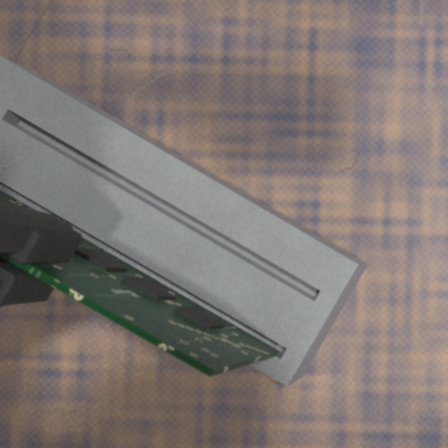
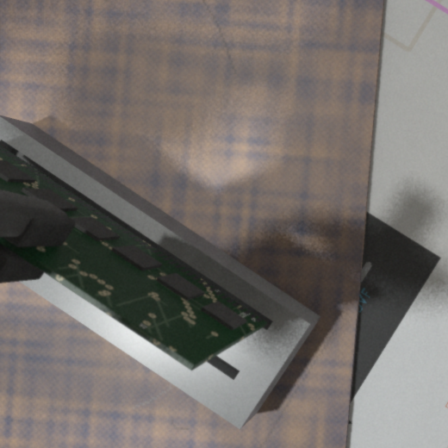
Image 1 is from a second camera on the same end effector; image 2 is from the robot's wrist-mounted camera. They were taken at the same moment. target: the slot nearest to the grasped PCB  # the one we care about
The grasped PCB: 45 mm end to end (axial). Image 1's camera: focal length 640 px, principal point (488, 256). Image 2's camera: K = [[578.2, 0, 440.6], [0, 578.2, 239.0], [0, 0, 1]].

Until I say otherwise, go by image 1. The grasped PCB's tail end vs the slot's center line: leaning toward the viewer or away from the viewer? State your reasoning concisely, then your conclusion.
If it were straight, the grasped PCB would be seen about 29° from end-on
It's seen about 28° from end-on
Its tail end leans 29 - 28 = 1° toward the viewer, so its leading end points away from the viewer
Answer: Toward

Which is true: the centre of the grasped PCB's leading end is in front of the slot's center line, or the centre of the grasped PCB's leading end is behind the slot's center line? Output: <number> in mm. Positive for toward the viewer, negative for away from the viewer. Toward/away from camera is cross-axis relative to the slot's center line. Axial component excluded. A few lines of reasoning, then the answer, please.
Image 1: leading end at (121, 263), slot at (127, 262)
Image 2: leading end at (130, 234), slot at (134, 234)
Let g be the gap along the axis, d the offset away from image 1's camera, and s the offset downward in image 1
s ≈ 0.2 mm
In image 1 it looks 1.3 mm out along the axis: 0.48 g + 0.88 d = 1.3
In image 2 it looks 1.1 mm out along the axis: 0.48 g - 0.88 d - 0.07 s = 1.1
Solving: g = 2.5 mm, d = 0.1 mm
Answer: -0.1

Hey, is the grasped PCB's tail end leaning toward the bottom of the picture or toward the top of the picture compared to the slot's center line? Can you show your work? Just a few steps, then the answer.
Leading end at (121, 263)
20 mm back along its center line: (76, 258)
If it were straight, that would be at (73, 263)
The difference has a component of 4.2 px toward the top of the picture
At about 4.28 px/mm, that's 4.2 / 4.28 = 1.0 mm
Its tail end leans asin(1.0 / 20) = 3° that way, so its leading end points toward the bottom of the picture
Answer: Up
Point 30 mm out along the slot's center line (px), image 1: (52, 262)
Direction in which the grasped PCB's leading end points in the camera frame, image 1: [-0.04, 0.06, 1.00]
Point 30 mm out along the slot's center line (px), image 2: (68, 235)
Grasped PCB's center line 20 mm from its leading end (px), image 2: (85, 238)
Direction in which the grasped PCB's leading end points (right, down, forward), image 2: [0.04, -0.06, 1.00]
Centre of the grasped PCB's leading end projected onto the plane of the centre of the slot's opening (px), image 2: (134, 234)
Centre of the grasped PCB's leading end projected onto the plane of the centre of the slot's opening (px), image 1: (126, 263)

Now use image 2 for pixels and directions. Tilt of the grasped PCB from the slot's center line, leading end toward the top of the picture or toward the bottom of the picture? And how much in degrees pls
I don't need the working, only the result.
Up, 3°
